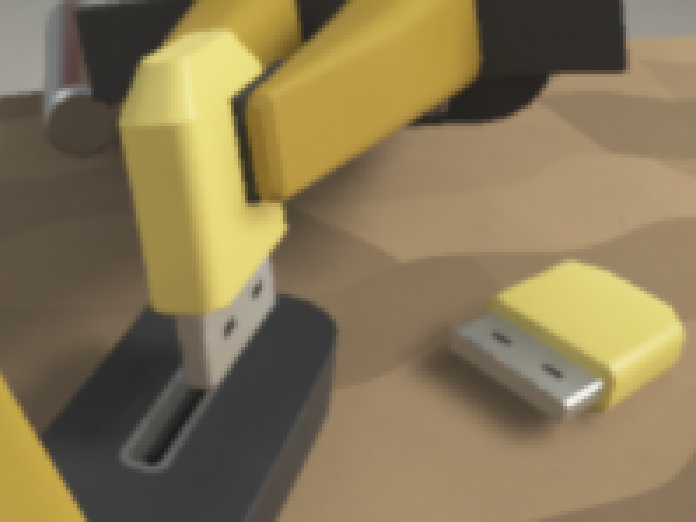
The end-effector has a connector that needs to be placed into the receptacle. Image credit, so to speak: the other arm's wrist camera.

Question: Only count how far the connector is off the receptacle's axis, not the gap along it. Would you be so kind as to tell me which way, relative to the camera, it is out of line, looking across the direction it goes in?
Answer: Away from the camera
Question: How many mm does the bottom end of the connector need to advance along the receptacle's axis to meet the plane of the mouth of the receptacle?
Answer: 10.0 mm
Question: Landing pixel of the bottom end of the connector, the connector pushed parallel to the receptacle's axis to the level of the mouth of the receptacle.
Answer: [230, 400]
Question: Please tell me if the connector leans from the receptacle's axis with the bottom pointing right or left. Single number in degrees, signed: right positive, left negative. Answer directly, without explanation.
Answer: 10
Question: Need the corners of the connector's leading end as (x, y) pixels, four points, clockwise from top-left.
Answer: [250, 300], [277, 300], [214, 390], [183, 388]
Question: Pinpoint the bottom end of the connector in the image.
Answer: [233, 341]
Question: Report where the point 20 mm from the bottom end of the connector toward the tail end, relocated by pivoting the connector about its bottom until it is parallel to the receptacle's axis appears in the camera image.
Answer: [239, 209]
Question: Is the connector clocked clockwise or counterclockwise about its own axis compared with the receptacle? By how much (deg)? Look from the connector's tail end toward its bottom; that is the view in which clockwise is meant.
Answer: 0 degrees
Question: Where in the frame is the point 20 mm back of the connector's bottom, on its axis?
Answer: [213, 203]
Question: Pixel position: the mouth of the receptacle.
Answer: [180, 406]
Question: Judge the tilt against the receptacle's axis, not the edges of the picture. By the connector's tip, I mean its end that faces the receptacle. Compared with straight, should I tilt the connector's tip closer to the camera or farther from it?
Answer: Farther from the camera.
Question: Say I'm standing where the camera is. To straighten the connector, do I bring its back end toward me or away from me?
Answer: Toward
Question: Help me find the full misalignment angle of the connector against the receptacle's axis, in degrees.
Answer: 12
